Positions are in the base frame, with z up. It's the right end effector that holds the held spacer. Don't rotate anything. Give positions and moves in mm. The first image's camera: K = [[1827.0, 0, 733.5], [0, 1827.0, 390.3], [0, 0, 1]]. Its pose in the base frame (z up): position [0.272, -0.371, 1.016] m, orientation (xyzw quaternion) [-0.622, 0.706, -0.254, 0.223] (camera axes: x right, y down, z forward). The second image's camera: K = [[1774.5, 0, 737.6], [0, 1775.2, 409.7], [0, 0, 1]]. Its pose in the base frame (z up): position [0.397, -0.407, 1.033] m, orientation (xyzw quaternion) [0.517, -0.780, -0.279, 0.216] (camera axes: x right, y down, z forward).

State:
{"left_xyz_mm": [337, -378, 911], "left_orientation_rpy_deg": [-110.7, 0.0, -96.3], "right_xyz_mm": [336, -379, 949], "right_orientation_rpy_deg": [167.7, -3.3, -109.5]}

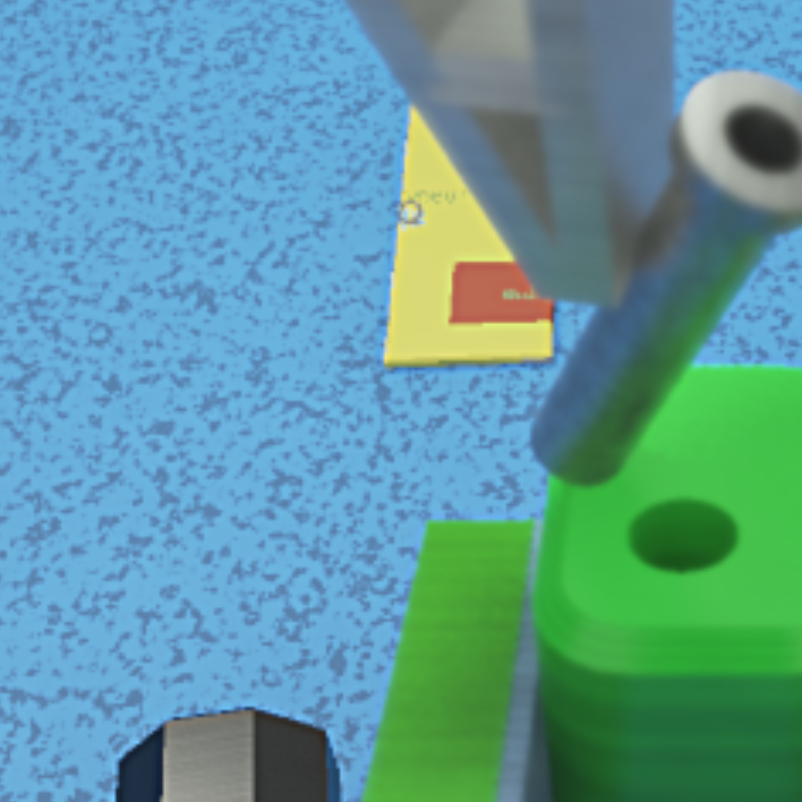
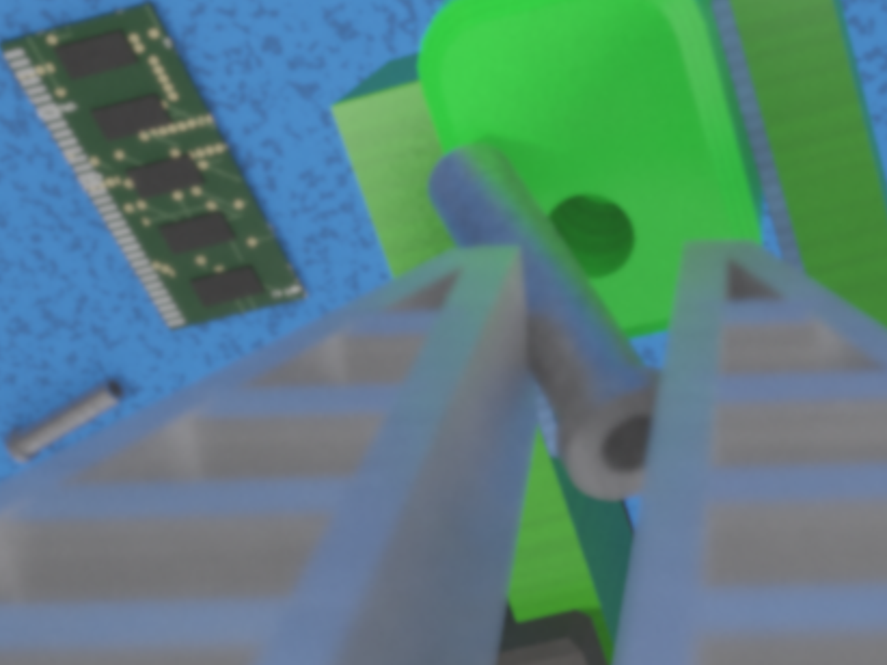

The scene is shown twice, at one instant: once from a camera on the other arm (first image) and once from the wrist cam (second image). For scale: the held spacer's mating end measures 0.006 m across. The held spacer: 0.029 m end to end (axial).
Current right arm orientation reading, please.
[167.7, -3.3, -109.5]

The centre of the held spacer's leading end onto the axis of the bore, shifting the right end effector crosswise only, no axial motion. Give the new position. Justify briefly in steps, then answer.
Now at [336, -379, 949]
Move by [-7, -5, 2]
x: 336 - 7 = 329
y: -379 - 5 = -384
z: 949 + 2 = 951
Final answer: [329, -384, 951]
